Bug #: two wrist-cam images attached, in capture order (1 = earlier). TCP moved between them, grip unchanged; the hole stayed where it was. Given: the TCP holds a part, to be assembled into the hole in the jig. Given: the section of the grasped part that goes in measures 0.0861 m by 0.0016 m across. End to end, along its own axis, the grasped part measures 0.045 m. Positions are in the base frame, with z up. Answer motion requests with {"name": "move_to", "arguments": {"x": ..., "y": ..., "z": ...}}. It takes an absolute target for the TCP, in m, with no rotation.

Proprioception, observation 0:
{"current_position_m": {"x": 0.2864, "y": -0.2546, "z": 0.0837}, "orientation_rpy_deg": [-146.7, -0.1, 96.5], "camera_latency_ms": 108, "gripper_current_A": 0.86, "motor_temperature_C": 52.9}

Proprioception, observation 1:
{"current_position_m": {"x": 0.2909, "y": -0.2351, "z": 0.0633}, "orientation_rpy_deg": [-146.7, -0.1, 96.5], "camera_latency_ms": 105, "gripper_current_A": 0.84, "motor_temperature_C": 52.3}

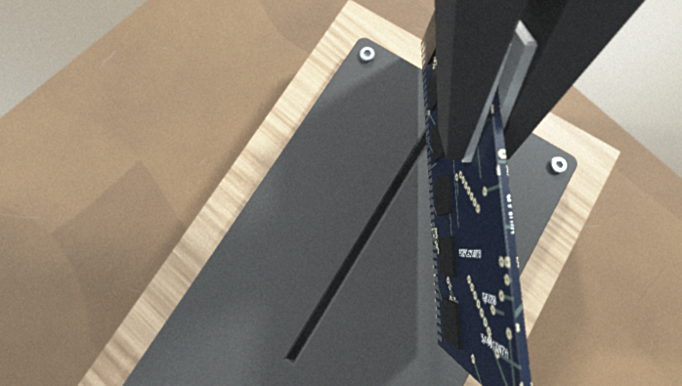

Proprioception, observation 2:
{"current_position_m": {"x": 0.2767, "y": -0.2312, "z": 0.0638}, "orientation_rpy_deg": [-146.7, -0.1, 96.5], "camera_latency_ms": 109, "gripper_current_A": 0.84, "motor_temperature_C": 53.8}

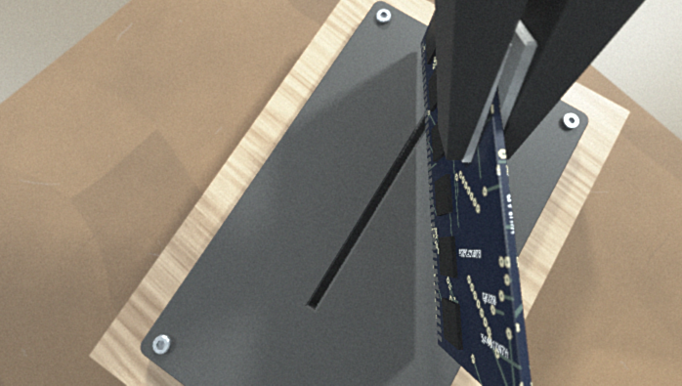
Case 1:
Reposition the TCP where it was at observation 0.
{"name": "move_to", "arguments": {"x": 0.2864, "y": -0.2546, "z": 0.0837}}
